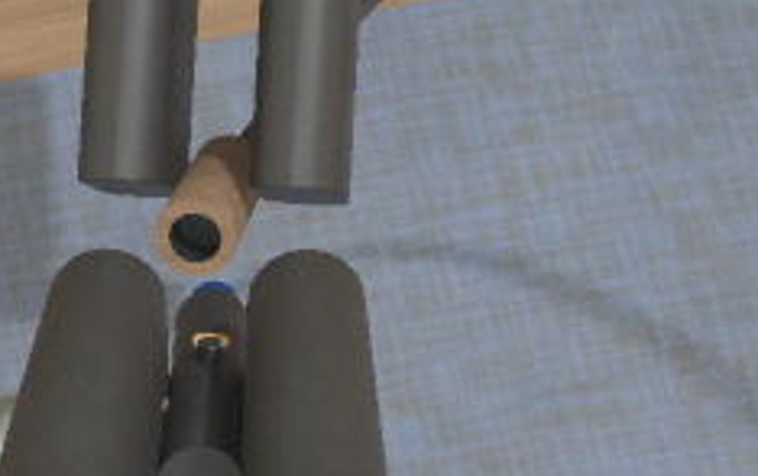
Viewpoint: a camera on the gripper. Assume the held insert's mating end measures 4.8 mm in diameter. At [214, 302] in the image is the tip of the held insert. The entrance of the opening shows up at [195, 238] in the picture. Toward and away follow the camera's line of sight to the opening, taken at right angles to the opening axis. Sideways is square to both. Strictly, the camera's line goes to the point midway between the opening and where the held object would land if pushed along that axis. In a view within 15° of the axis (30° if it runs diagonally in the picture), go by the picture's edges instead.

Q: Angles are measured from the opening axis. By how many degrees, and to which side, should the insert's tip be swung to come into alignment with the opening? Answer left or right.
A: 7 degrees, right

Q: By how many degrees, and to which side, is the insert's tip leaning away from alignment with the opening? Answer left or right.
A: 7 degrees, left

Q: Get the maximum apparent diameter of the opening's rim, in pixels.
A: 53 px

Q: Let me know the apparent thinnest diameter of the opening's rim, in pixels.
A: 49 px

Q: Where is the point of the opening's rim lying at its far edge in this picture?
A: [184, 260]

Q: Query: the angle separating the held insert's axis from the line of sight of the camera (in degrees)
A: 23°

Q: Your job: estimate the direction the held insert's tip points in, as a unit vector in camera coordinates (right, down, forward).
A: [0.00, -0.48, 0.88]

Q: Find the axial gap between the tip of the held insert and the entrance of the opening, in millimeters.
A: 17 mm

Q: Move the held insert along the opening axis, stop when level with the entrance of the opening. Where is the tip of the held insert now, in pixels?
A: [242, 240]

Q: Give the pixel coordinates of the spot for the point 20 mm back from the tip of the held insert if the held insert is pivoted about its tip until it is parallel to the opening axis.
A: [175, 391]

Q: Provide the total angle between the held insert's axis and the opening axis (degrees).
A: 8°
